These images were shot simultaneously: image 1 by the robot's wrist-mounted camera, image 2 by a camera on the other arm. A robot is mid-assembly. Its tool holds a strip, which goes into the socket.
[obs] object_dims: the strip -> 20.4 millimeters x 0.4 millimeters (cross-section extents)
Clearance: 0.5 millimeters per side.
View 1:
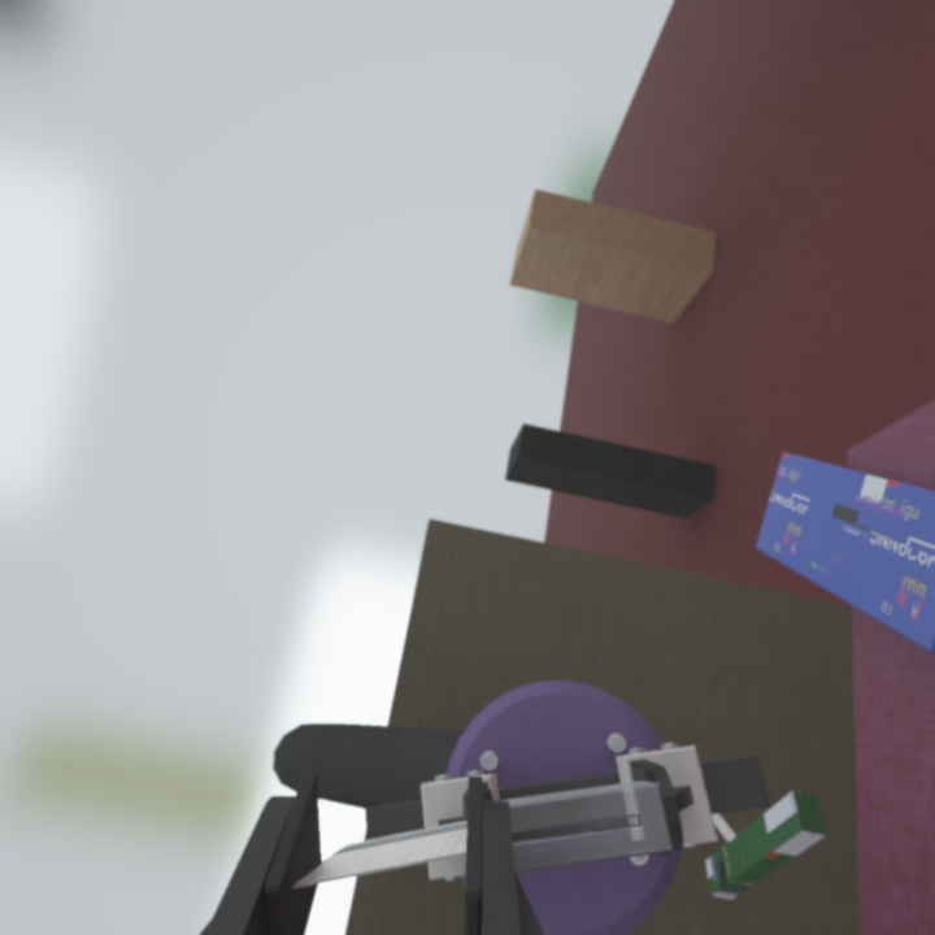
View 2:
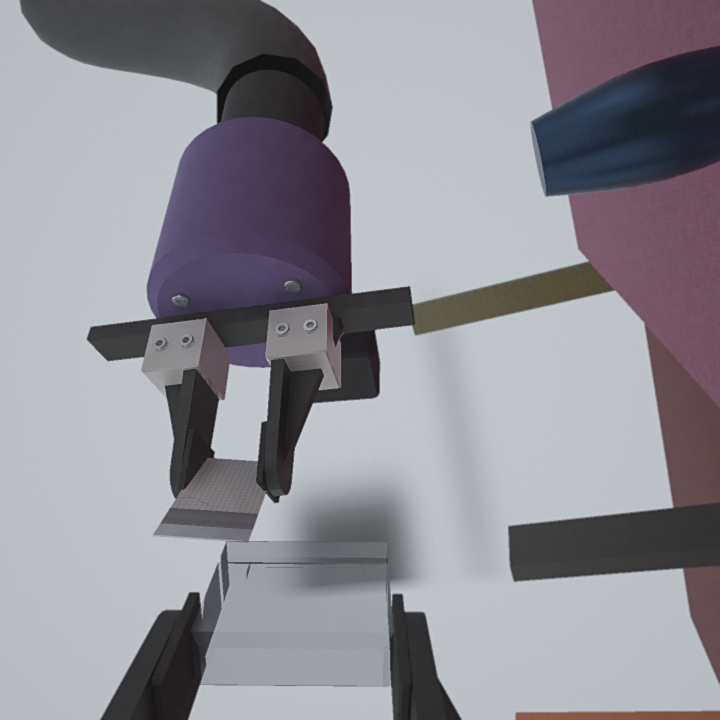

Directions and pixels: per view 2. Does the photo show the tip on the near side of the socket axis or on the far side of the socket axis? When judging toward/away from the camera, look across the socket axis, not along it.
Far side
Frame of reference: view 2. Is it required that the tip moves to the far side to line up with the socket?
No
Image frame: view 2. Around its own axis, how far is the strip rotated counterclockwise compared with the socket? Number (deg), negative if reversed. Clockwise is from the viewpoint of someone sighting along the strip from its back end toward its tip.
3
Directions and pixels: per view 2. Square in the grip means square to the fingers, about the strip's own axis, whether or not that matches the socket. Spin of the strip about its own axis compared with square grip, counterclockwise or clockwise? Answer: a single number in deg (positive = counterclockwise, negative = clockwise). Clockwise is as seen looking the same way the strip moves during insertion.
12
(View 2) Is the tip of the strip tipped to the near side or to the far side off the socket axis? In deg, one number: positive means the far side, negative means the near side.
2
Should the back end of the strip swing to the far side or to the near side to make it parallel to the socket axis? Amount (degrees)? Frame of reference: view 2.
2° to the far side
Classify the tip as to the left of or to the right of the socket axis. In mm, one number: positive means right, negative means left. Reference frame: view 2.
-22
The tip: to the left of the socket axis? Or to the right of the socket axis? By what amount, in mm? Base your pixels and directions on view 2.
22 mm left
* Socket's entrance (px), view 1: [575, 829]
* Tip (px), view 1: [415, 832]
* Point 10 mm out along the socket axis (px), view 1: [578, 835]
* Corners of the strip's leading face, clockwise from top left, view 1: [350, 843], [479, 818], [479, 821], [350, 846]
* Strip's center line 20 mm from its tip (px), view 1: [394, 851]
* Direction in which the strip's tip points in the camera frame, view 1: [0.06, 0.36, 0.93]
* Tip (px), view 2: [200, 538]
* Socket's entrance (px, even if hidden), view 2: [307, 562]
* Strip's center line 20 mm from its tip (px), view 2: [225, 488]
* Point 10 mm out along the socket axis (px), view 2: [312, 531]
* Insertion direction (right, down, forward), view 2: [0.00, 0.29, -0.96]
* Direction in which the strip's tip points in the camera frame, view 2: [-0.03, 0.32, -0.95]
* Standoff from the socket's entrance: 12 mm
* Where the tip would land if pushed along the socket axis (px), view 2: [182, 577]
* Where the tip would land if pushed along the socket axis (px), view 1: [427, 825]
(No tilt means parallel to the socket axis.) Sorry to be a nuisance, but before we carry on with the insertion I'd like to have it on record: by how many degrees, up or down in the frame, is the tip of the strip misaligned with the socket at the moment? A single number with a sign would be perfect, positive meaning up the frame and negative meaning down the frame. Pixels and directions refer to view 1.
+2°
